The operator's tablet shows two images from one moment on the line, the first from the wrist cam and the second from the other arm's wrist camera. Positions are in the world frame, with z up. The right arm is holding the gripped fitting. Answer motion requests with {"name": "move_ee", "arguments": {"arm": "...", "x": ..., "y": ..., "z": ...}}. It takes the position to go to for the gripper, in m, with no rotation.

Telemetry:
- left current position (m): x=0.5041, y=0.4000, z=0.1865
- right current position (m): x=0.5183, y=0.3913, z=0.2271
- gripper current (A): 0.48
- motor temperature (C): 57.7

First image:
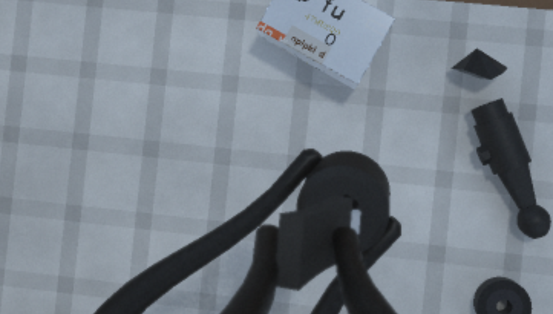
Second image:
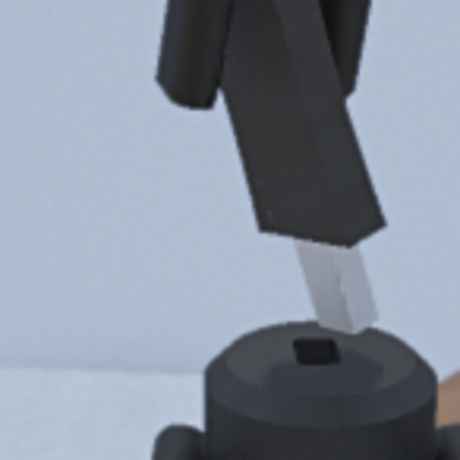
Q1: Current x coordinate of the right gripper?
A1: 0.5183 m
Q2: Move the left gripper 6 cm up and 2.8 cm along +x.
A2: {"name": "move_ee", "arguments": {"arm": "left", "x": 0.5321, "y": 0.4000, "z": 0.2465}}
